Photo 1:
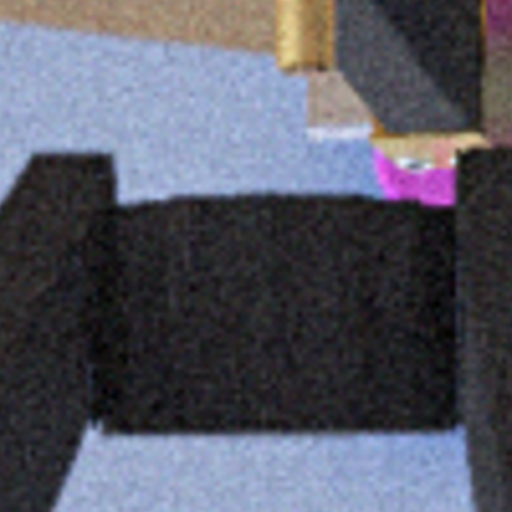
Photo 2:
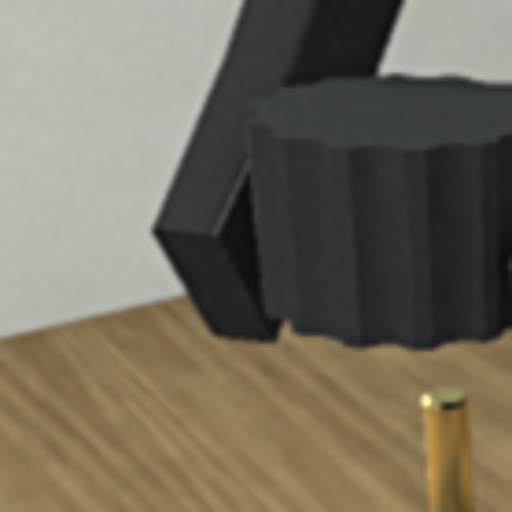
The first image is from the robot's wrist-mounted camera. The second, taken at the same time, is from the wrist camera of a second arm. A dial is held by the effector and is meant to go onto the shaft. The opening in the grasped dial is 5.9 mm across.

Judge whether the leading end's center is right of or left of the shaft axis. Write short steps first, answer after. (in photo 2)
Leading end at (412, 295), shaft at (445, 395)
Gap along the axis ≈ 13.3 mm
Pushed straight on, it lands at (419, 399)
Its miss has a component of 26.4 px left
Scale that way ≈ 8.27 px/mm
Offset = 26.4 / 8.27 = 3.2 mm
So: left

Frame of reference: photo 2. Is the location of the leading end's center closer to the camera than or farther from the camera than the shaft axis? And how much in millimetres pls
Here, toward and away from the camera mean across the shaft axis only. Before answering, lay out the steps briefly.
Photo 2: leading end at (412, 295), shaft at (445, 395)
Photo 1: leading end at (280, 214), shaft at (306, 73)
Let g be the gap along the axis, d the offset away from photo 2's camera, and s the offset to the right in photo 2
s ≈ -3.2 mm
In photo 2 it looks 11.7 mm out along the axis: 0.9 g + 0.43 d = 11.7
In photo 1 it looks 13.5 mm out along the axis: 0.99 g - 0.14 d - 0.07 s = 13.5
Solving: g = 13.3 mm, d = -0.7 mm
So: closer, 0.7 mm

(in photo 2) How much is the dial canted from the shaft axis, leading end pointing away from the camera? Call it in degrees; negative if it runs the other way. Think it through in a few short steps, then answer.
If it were straight, the dial would be seen about 69° from end-on
It's seen about 70° from end-on
Its rear end leans 70 - 69 = 1° farther from the camera, so its leading end points closer to the camera
So: -1
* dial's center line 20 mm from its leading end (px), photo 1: (281, 422)
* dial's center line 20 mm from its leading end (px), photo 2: (404, 119)
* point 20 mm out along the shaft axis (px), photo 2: (437, 236)
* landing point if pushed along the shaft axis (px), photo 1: (280, 77)
